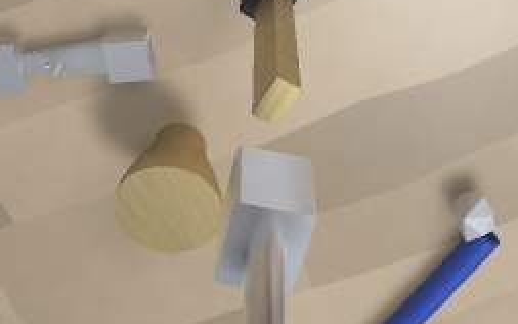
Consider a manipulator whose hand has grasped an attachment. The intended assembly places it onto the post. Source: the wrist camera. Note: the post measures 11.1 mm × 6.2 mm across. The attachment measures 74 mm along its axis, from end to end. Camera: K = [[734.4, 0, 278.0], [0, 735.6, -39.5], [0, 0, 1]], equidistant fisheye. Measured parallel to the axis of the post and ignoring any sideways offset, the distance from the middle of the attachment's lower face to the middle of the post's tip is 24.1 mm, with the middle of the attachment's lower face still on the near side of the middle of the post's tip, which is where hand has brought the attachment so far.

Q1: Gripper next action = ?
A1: Roll the attachment 17 degrees clockwise, as seen from its tail end. Move the attachment 3.0 mm right and 6.6 mm toward the camera. Then guide it straight on.

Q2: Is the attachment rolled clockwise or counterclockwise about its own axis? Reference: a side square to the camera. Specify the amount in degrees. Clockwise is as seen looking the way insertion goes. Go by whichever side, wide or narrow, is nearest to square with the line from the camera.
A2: Clockwise, 13 degrees

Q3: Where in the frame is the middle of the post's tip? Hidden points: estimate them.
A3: (276, 102)

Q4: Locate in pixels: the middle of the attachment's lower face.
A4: (263, 190)

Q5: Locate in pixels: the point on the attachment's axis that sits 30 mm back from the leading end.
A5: (264, 295)

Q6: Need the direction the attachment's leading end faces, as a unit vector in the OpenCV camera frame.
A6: [-0.02, -0.31, 0.95]

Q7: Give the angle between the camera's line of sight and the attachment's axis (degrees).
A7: 36 degrees

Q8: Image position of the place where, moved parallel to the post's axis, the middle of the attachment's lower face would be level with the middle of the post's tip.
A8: (263, 127)
